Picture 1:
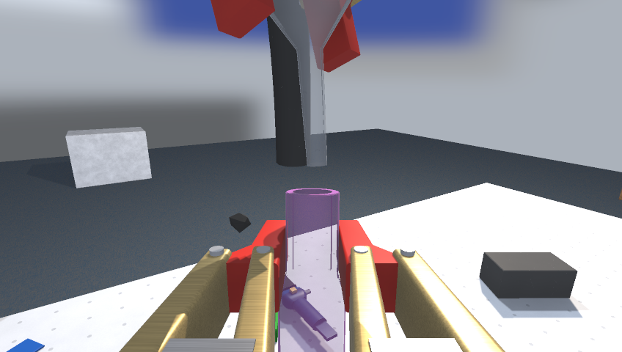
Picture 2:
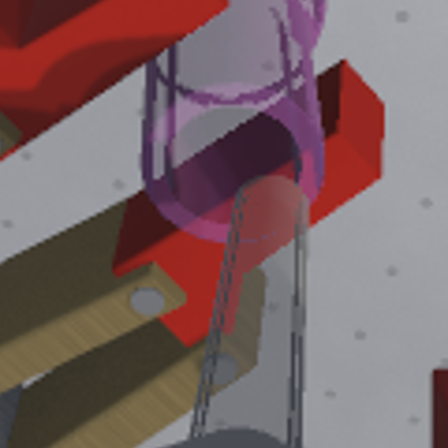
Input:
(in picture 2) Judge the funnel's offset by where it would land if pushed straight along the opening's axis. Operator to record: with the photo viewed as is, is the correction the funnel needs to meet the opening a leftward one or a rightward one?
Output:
Leftward
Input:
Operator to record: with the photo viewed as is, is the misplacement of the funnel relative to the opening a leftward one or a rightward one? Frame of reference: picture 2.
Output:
Rightward
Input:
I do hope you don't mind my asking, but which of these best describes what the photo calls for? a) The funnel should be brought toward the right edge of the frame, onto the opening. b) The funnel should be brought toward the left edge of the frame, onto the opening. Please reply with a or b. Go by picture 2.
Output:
b
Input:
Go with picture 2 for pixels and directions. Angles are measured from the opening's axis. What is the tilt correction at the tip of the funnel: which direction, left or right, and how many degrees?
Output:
Left, 5.5°
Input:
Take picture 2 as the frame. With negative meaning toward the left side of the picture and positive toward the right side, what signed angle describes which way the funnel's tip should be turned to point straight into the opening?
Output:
-5.5°
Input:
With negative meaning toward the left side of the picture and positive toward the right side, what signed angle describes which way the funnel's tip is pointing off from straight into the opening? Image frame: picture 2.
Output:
+5.5°
